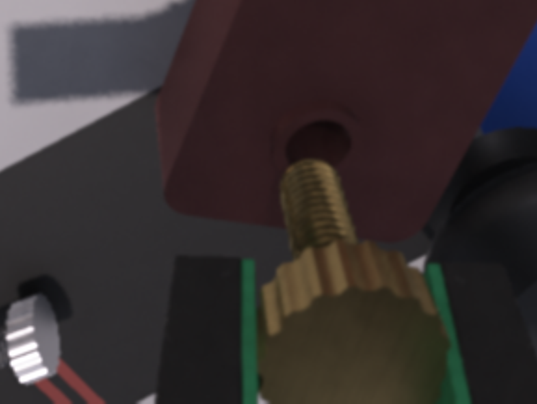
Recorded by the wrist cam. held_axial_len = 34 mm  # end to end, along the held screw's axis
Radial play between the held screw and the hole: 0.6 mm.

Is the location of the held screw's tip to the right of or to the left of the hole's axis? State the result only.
left
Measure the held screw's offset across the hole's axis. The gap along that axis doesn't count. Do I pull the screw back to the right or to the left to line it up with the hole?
right
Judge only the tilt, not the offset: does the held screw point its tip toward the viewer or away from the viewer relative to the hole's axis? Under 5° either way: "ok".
away
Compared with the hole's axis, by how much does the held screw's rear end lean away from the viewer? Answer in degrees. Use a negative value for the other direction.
-10
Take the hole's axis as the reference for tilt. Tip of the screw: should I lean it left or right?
Left.
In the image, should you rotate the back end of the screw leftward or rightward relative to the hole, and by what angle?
Rightward, 2°
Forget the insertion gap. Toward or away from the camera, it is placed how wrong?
Too far away from the camera
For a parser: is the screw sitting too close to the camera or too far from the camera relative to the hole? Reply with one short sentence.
It is too far from the camera.
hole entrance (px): (318, 147)
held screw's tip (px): (309, 184)
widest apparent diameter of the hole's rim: 68 px
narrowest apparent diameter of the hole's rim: 51 px
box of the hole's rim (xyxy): [285, 120, 351, 173]
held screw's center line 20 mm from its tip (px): (333, 279)
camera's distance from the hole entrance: 14.2 cm
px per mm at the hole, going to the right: 6.1
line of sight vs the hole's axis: 46°
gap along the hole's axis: 3.5 mm
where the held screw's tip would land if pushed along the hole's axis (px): (304, 167)
